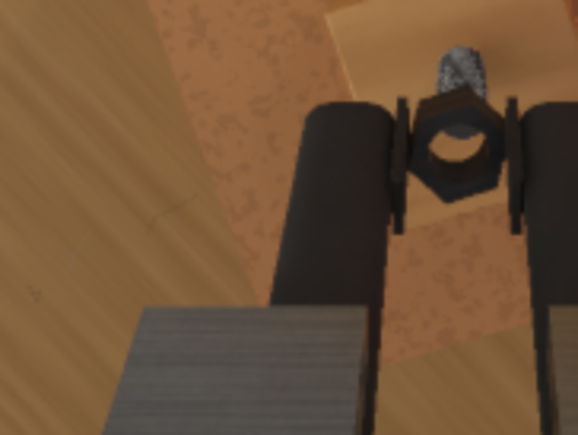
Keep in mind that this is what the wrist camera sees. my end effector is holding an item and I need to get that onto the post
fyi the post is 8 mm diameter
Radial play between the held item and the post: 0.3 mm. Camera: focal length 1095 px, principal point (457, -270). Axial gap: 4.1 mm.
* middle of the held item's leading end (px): (455, 132)
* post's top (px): (462, 116)
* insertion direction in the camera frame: [0.00, -0.12, 0.99]
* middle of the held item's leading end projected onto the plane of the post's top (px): (455, 119)
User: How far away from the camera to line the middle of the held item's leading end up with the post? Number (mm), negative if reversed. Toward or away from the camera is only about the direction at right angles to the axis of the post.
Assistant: 0
